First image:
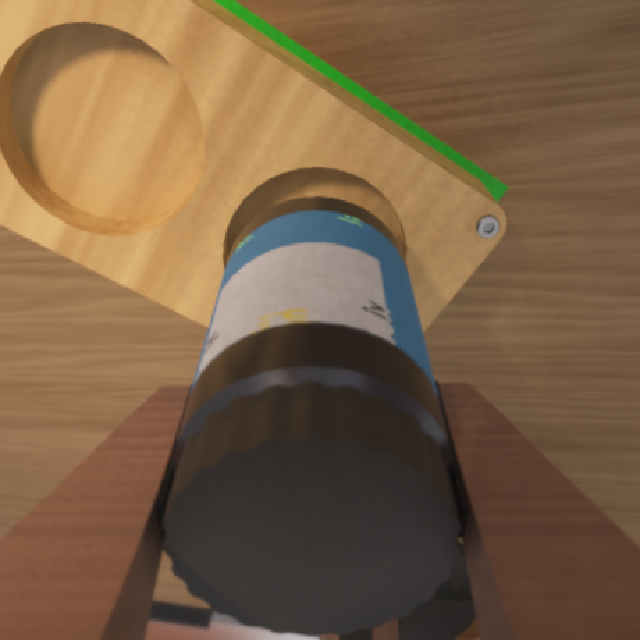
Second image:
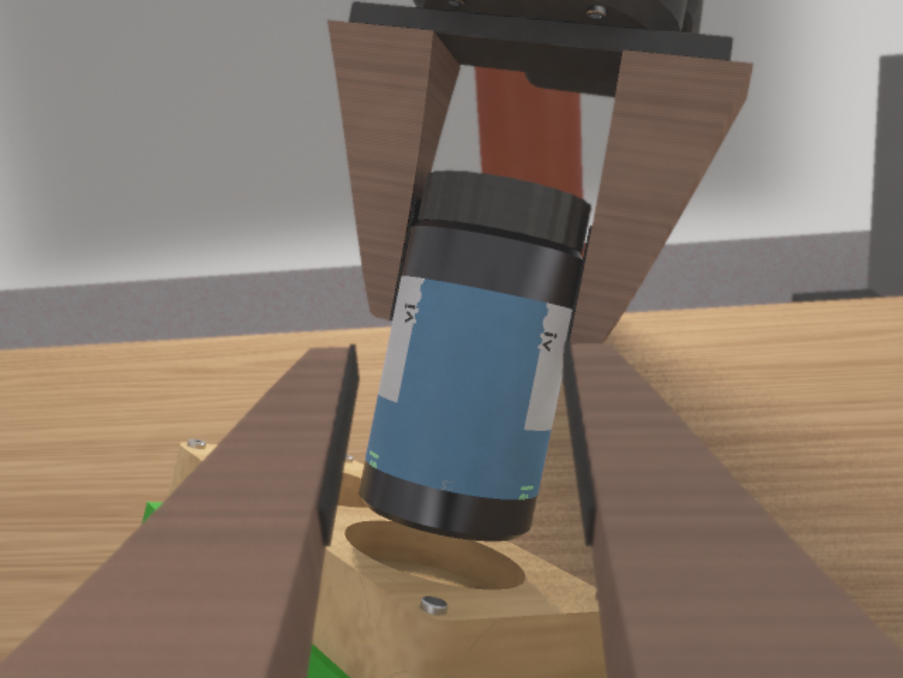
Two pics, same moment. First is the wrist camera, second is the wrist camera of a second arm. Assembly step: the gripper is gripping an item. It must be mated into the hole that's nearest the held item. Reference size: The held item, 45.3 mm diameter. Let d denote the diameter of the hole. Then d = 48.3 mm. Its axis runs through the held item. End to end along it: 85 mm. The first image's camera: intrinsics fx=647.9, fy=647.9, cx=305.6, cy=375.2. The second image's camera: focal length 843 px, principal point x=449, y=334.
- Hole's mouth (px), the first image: x=315, y=259
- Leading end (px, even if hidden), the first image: x=316, y=281
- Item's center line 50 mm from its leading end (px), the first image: x=313, y=403
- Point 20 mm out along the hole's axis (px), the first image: x=317, y=294
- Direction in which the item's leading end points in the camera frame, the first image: [0.02, -0.58, 0.82]
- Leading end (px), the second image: x=443, y=515
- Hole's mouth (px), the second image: x=435, y=552
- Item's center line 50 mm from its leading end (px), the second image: x=481, y=324
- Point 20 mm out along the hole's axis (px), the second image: x=454, y=477
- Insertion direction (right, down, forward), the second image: [-0.24, 0.97, 0.02]
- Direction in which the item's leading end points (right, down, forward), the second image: [-0.20, 0.98, 0.02]
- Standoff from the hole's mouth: 10.1 mm
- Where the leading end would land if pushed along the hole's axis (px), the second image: x=433, y=553
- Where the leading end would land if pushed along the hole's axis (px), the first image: x=314, y=264

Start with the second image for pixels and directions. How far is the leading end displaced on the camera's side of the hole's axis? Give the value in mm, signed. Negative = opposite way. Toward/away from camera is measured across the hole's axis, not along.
1.3

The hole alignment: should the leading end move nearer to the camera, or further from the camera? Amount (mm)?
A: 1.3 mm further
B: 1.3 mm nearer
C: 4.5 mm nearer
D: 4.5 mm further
A

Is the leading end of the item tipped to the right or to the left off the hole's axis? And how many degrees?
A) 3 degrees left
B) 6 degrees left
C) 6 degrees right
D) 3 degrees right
D

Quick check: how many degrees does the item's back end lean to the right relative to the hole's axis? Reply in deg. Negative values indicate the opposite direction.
-3
